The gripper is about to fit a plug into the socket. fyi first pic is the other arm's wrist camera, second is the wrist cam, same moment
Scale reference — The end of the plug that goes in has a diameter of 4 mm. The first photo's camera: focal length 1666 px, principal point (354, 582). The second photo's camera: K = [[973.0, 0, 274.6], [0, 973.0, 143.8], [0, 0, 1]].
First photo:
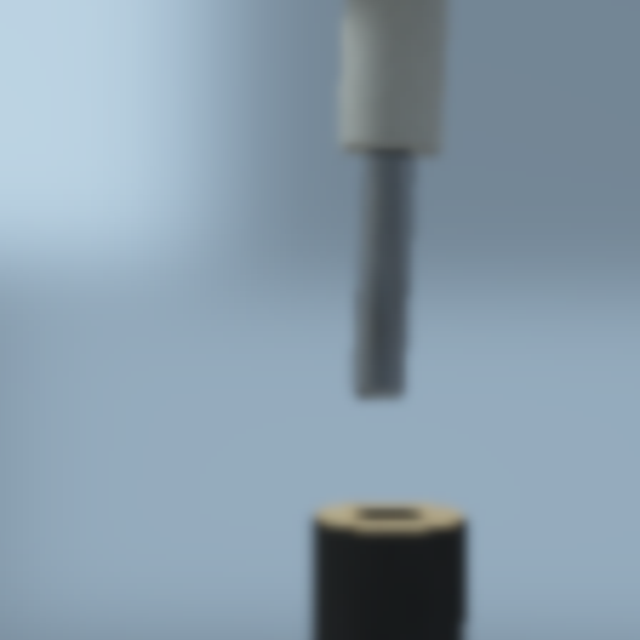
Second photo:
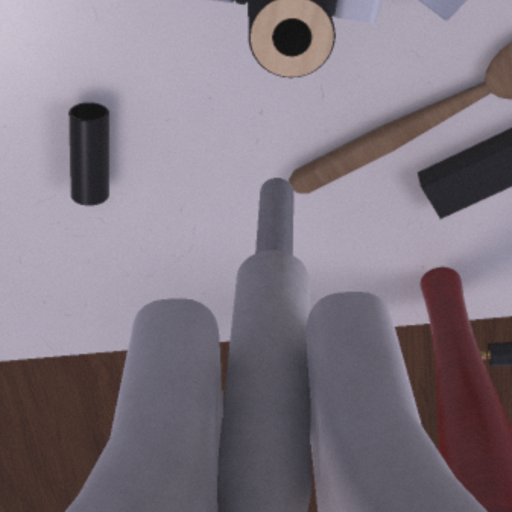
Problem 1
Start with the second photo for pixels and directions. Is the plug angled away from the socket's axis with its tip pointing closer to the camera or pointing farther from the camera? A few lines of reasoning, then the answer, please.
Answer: Tip at (277, 189)
30 mm back along its center line: (269, 358)
If it were straight, that would be at (287, 331)
The difference has a component of 26.1 px farther from the camera
At about 9.31 px/mm, that's 26.1 / 9.31 = 2.8 mm
Its back end leans asin(2.8 / 30) = 5° that way, so its tip points closer to the camera
So: closer
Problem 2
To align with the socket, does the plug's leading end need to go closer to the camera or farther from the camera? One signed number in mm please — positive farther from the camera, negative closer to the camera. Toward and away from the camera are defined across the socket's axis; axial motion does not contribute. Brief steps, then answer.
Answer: The second photo: tip at (277, 189), socket at (292, 37)
The first photo: tip at (377, 399), socket at (389, 515)
Let g be the gap along the axis, d the offset away from the second photo's camera, and s the offset to the right in the second photo
s ≈ -3.7 mm
In the second photo it looks 17.4 mm out along the axis: 0.28 g + 0.96 d + 0.05 s = 17.4
In the first photo it looks 8.5 mm out along the axis: 0.98 g + 0.17 d - 0.05 s = 8.5
Solving: g = 5.6 mm, d = 16.7 mm
So: -16.7
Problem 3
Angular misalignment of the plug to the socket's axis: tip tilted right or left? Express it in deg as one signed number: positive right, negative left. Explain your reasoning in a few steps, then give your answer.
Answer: Tip at (277, 189)
30 mm back along its center line: (269, 358)
If it were straight, that would be at (287, 331)
The difference has a component of 21.3 px left
At about 11.02 px/mm, that's 21.3 / 11.02 = 1.9 mm
Its back end leans asin(1.9 / 30) = 4° that way, so its tip points right
So: 4
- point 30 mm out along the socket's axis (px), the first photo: (396, 27)
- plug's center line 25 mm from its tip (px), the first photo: (394, 51)
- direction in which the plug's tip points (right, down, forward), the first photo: [-0.05, 0.99, 0.11]
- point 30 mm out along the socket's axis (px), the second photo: (307, 132)
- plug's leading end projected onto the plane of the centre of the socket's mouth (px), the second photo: (275, 170)
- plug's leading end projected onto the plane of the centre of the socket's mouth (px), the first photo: (376, 474)
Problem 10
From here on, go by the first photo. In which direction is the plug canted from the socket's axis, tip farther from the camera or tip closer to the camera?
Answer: closer
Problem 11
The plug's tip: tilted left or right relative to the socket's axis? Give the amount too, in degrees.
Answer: left, 2°
